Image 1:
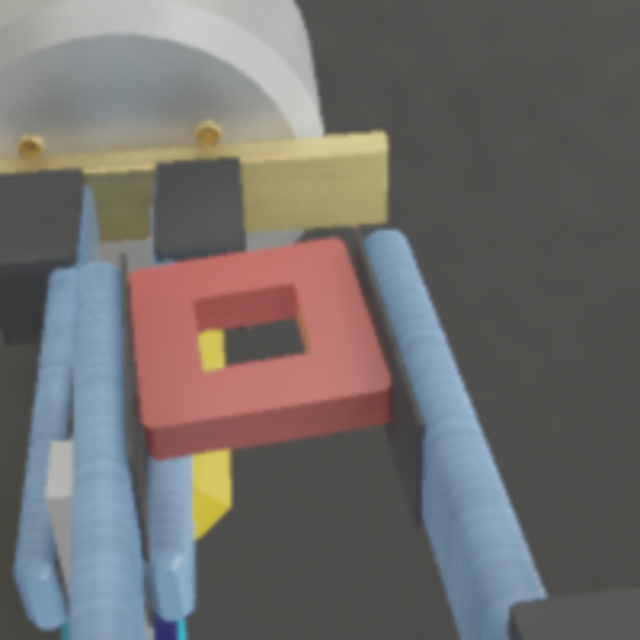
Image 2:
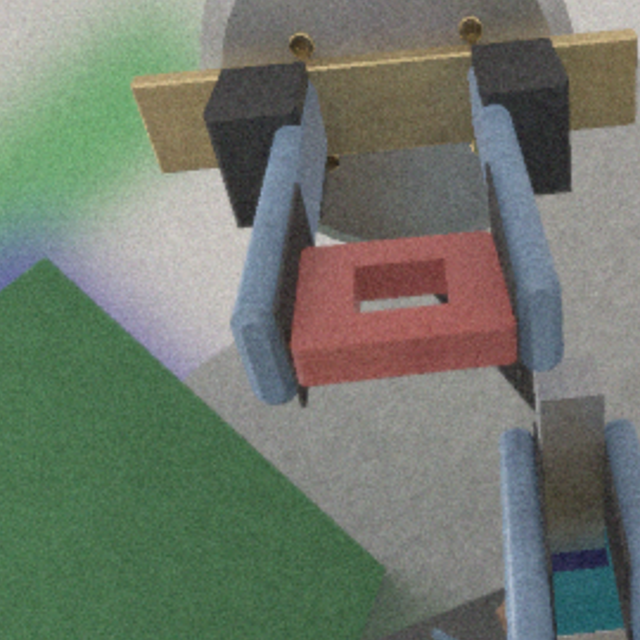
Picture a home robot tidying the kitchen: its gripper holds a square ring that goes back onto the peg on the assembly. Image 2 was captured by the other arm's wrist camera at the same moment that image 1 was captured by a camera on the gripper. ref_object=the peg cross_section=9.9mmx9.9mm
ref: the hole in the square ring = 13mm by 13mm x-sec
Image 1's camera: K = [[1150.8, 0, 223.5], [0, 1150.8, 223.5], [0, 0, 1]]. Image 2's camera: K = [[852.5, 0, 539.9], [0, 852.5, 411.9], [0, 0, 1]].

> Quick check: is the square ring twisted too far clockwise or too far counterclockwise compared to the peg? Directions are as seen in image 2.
counterclockwise
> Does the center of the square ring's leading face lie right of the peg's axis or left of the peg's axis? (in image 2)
Left
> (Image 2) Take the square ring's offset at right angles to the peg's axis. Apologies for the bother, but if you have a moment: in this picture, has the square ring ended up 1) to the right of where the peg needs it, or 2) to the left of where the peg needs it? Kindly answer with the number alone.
2
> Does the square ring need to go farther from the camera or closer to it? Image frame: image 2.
Farther from the camera, by 1.1 mm.
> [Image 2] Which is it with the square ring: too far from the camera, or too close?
Too close to the camera, 1.1 mm.
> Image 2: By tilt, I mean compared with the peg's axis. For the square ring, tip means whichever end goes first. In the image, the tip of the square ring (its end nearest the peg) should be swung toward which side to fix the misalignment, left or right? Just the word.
right
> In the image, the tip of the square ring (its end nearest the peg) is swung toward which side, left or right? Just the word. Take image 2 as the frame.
left
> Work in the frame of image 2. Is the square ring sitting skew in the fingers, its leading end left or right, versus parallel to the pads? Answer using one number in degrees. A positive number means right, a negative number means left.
-2
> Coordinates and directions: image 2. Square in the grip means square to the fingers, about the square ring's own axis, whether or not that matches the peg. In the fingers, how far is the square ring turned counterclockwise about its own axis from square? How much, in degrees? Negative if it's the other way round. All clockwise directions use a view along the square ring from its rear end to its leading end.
2
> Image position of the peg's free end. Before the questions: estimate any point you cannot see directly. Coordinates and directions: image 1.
(86, 466)
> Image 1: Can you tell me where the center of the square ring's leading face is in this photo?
(254, 359)
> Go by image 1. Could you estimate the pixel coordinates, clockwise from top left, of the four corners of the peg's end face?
(51, 442), (125, 435), (123, 491), (45, 498)
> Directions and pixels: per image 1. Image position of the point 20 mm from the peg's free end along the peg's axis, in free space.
(63, 349)
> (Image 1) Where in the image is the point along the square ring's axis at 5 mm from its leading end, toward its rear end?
(251, 330)
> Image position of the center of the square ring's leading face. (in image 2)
(405, 320)
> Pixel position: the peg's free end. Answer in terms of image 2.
(567, 377)
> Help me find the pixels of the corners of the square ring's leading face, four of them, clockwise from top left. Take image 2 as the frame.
(309, 281), (492, 263), (518, 364), (298, 389)
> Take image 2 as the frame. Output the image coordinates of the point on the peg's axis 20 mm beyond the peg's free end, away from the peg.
(563, 266)
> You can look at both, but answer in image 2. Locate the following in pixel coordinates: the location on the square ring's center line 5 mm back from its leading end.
(401, 289)
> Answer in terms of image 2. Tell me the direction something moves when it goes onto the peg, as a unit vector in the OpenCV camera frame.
[0.05, 0.76, 0.65]
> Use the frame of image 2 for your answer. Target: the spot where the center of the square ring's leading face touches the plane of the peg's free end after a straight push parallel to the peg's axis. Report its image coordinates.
(420, 398)
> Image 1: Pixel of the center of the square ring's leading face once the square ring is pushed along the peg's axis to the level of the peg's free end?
(261, 443)
